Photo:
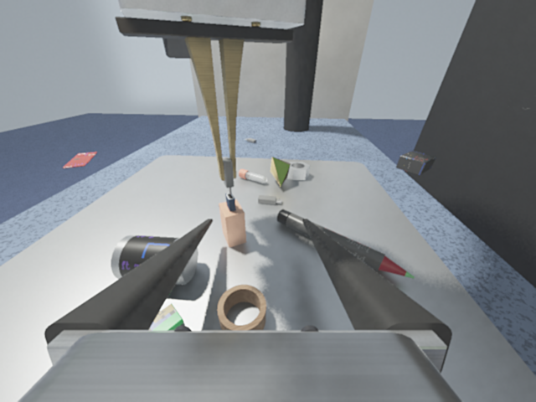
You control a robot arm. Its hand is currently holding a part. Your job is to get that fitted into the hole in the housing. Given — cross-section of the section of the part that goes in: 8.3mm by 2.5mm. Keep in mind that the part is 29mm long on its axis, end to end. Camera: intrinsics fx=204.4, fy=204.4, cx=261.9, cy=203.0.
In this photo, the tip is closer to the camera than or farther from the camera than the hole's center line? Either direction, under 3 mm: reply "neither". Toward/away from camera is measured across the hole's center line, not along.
neither
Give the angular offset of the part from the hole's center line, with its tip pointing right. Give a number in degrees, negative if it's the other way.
0
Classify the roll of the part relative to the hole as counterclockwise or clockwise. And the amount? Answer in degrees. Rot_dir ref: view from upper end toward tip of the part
Hard to tell from this view: probably between 26 degrees clockwise and 22 degrees counterclockwise. I'd look again from closer, or from another side.
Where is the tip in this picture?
(229, 192)
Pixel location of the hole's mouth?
(230, 196)
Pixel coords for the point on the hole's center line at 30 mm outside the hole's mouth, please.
(226, 163)
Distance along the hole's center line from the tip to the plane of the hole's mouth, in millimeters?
3.8 mm
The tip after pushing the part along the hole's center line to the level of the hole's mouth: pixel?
(230, 196)
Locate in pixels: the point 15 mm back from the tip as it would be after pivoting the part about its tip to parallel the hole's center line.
(228, 176)
